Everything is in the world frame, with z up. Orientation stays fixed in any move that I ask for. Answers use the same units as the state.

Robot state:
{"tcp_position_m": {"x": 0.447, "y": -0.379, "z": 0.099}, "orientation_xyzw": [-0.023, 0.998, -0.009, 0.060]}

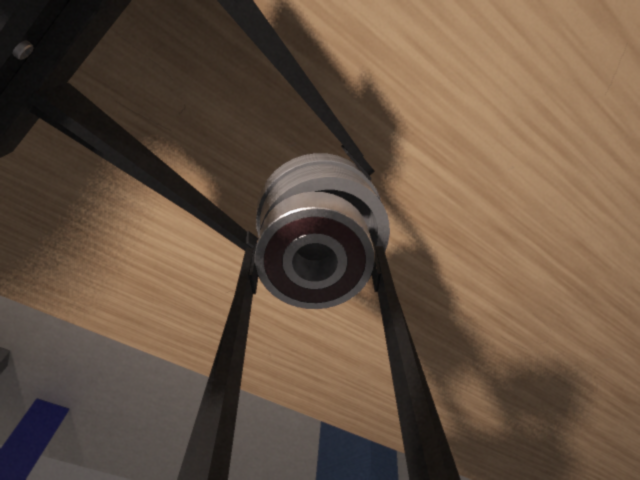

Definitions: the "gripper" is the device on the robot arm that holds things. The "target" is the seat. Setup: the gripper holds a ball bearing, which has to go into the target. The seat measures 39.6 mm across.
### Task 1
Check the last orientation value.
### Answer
[-0.023, 0.998, -0.009, 0.060]
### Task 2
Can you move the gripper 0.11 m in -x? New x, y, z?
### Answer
{"x": 0.337, "y": -0.379, "z": 0.099}
